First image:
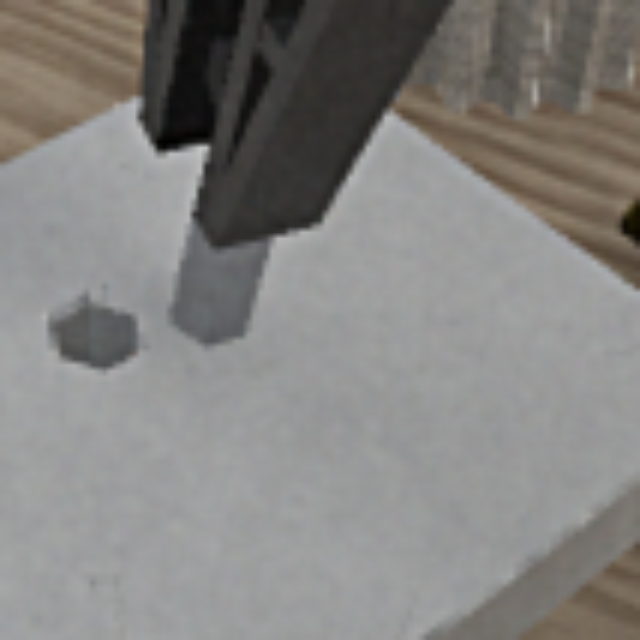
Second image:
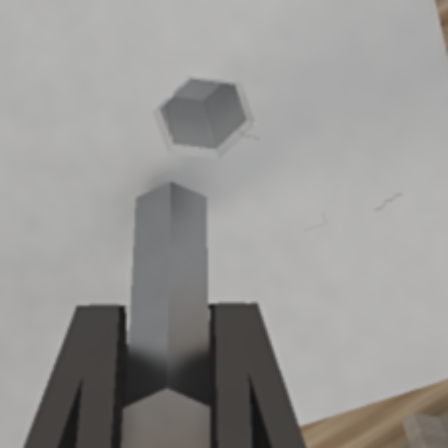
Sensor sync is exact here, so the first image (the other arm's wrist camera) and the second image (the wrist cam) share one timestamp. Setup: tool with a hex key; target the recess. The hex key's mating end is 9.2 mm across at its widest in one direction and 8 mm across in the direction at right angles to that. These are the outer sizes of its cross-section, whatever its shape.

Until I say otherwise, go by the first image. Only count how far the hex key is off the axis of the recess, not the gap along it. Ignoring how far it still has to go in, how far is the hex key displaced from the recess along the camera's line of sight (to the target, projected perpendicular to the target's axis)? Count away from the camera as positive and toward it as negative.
+1 mm

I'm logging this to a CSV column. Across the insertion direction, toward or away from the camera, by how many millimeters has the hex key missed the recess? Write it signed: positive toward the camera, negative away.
-1

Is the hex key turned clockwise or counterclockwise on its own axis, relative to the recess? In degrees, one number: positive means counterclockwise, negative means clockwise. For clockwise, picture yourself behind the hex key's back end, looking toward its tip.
-15

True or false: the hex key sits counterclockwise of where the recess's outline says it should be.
False.

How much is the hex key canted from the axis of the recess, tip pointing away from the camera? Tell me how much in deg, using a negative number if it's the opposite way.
5

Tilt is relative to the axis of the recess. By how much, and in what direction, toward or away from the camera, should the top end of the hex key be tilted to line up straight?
5° away from the camera

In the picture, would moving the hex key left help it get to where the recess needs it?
Yes

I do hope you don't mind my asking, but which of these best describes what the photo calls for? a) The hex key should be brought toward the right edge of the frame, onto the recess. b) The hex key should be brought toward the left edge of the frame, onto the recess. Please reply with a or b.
b

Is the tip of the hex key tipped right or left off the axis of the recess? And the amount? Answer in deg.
7° left

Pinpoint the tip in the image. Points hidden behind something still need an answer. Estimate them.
(208,316)

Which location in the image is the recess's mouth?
(98,331)

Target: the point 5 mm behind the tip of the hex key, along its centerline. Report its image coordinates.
(216,285)

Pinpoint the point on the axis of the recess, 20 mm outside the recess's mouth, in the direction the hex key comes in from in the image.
(100,185)

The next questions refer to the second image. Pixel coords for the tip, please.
(171,209)

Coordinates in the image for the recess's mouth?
(204,118)

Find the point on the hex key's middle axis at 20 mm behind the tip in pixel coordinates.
(169,342)

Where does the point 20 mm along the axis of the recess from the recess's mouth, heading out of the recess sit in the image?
(232,230)

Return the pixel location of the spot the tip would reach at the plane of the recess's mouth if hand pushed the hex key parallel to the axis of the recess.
(170,200)

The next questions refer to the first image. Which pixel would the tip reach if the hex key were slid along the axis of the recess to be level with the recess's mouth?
(207,328)
